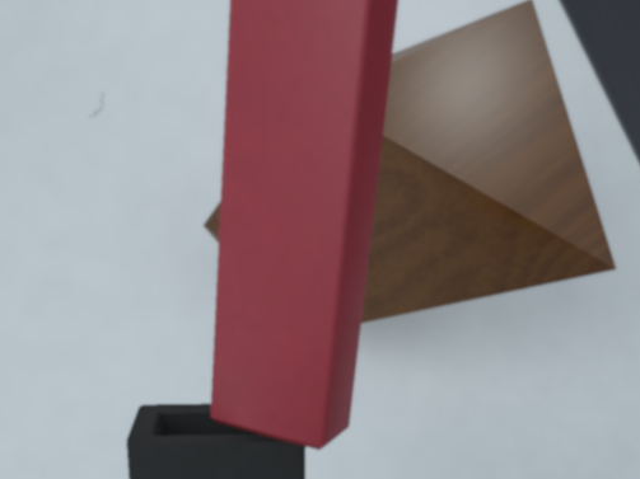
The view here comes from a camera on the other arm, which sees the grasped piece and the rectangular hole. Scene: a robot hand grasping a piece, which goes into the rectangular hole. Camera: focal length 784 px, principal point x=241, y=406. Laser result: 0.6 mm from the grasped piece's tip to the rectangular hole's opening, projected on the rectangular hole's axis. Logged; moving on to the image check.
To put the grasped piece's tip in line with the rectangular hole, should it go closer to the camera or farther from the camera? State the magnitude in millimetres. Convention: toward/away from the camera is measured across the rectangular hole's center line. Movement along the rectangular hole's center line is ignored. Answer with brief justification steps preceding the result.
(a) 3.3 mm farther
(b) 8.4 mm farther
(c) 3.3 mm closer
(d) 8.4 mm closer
Leading end at x=279, y=427, rectangular hole at x=217, y=421
Gap along the axis ≈ 0.6 mm
Pushed straight in, it lands at x=279, y=433
Its miss has a component of 12.2 px closer to the camera
Scale that way ≈ 3.7 px/mm
Offset = 12.2 / 3.7 = 3.3 mm
So: a
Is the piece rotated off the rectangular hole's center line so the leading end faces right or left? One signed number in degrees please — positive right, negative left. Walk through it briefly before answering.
Leading end at x=279, y=427
30 mm back along its center line: x=307, y=74
If it were straight, that would be at x=279, y=74
The difference has a component of 27.6 px right
At about 12.66 px/mm, that's 27.6 / 12.66 = 2.2 mm
Its rear end leans asin(2.2 / 30) = 4° that way, so its leading end points left
So: -4
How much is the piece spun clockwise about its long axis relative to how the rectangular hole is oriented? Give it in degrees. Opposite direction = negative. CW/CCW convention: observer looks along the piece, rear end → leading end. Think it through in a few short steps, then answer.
Across its leading end, its midline runs from x=229, y=414 to x=331, y=440
Matched to the rectangular hole, that would run from x=222, y=424 to x=336, y=430
So it's rolled about 30° clockwise
So: 30
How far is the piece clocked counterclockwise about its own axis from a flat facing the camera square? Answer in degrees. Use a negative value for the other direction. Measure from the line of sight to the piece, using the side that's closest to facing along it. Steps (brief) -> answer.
Across its leading end, its midline runs from x=229, y=414 to x=331, y=440
Square to the camera, that would run from x=222, y=422 to x=336, y=431
So it's rolled about 25° clockwise
So: -25
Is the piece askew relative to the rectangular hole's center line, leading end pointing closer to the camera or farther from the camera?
farther
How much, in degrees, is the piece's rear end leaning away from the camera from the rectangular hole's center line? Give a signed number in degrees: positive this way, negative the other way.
-2
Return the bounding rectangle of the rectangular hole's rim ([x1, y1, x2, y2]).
[152, 409, 280, 434]
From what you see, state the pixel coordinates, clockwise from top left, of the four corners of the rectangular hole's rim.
x=159, y=411, x=277, y=409, x=280, y=432, x=152, y=434
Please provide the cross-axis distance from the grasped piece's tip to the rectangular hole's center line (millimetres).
6.7
